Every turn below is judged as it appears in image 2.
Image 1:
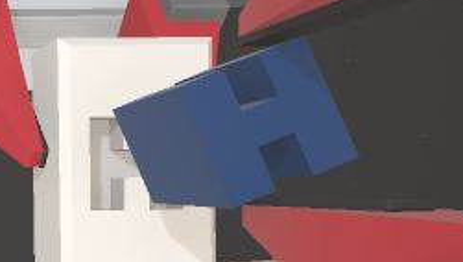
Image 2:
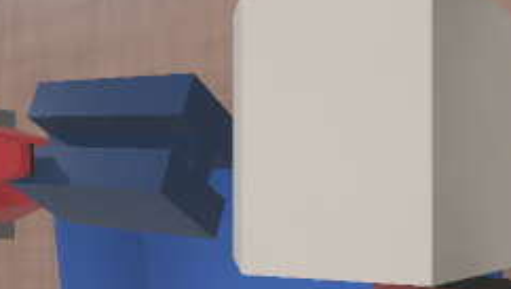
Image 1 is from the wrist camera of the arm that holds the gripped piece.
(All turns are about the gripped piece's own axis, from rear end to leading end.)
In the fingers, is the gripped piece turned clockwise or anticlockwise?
clockwise

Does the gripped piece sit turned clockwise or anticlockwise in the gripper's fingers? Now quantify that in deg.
clockwise, 22.2°
